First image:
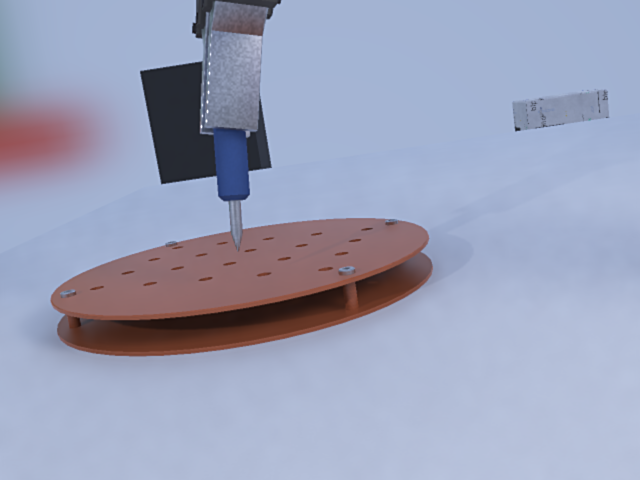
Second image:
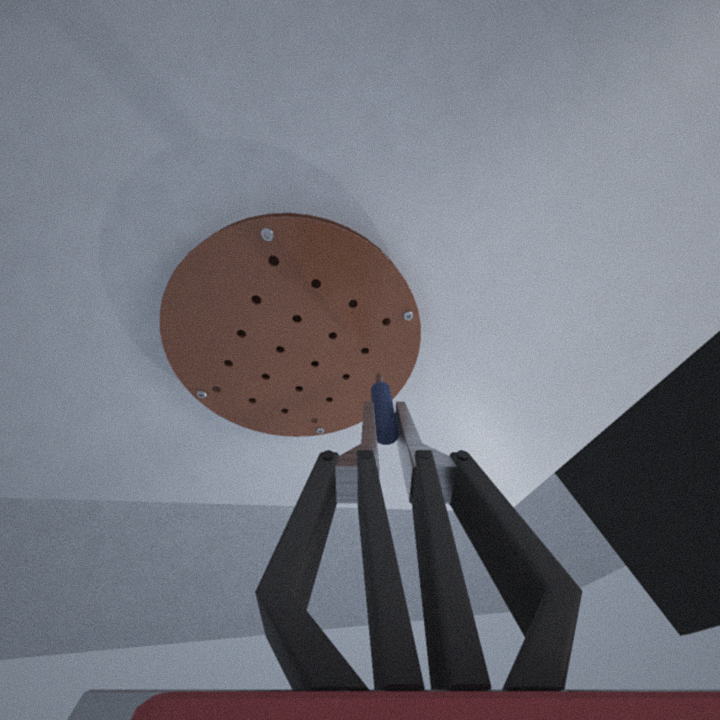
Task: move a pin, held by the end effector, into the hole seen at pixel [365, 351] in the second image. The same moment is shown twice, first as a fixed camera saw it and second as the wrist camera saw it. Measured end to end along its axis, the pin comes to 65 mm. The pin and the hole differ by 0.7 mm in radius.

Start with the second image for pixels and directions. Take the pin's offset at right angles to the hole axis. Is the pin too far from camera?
Yes
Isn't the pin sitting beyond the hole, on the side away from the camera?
Yes
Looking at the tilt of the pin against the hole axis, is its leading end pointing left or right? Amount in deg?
Right, 5 degrees
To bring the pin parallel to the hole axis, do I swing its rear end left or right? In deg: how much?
Right, 5 degrees
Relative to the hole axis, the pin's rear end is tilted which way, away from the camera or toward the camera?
Toward
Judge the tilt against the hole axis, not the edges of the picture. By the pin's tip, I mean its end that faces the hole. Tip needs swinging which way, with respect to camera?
Toward the camera.
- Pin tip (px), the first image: (238, 251)
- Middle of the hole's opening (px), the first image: (264, 274)
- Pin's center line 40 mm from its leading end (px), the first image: (230, 149)
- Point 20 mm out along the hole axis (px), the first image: (256, 226)
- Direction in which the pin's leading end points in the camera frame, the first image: [0.07, 1.00, 0.03]
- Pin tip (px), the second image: (378, 372)
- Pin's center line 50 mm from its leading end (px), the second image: (384, 419)
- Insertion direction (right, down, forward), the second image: [-0.12, -0.59, 0.80]
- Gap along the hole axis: 12.9 mm
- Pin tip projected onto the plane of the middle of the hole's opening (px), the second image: (374, 361)
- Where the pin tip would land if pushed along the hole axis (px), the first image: (243, 282)
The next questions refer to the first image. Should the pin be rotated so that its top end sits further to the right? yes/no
no
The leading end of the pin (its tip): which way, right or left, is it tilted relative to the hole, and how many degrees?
Left, 6°
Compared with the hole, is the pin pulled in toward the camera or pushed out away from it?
Pulled in
